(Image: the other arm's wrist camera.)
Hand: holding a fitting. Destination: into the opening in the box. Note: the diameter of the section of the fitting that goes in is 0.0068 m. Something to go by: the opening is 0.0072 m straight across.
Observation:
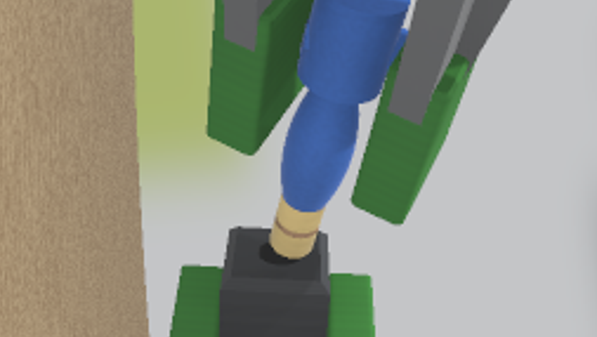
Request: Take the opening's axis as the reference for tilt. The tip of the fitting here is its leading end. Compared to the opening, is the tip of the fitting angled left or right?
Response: Left.

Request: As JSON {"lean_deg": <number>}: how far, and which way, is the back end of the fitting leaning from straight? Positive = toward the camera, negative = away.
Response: {"lean_deg": 15.2}

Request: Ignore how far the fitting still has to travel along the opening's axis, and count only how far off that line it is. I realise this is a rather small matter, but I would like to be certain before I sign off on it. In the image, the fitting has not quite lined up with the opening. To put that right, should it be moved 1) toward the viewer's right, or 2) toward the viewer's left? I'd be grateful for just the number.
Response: 2

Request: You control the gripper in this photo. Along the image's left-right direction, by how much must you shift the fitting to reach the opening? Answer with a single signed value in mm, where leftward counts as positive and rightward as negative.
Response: +1.6 mm

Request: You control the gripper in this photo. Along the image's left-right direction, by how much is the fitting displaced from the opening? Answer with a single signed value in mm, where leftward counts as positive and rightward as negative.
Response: -1.6 mm
